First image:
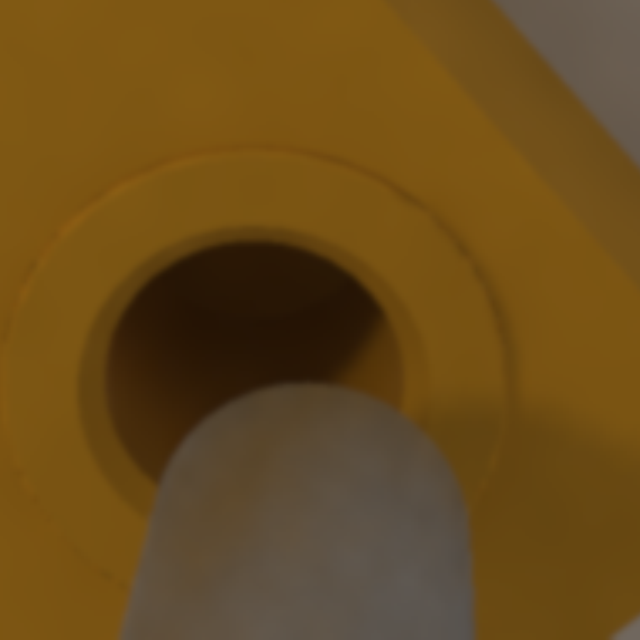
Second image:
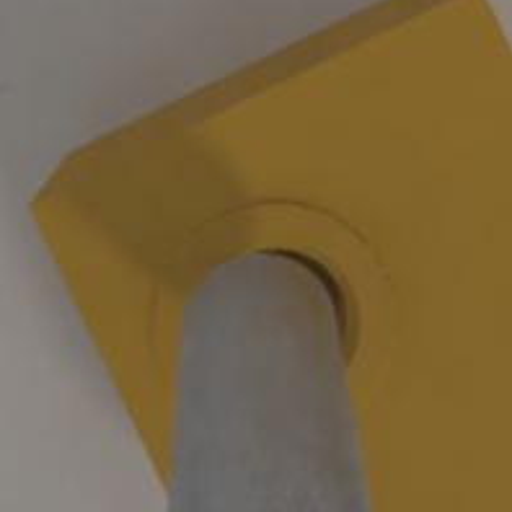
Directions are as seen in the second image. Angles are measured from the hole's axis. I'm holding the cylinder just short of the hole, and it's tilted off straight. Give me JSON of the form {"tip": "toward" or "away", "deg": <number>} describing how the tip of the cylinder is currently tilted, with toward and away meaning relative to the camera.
{"tip": "toward", "deg": 8}

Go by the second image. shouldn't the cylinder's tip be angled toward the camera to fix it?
no

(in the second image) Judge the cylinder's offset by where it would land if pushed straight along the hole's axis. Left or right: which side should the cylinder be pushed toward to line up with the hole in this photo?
right

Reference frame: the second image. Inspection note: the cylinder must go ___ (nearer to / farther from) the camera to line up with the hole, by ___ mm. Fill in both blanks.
Farther from, 5 mm
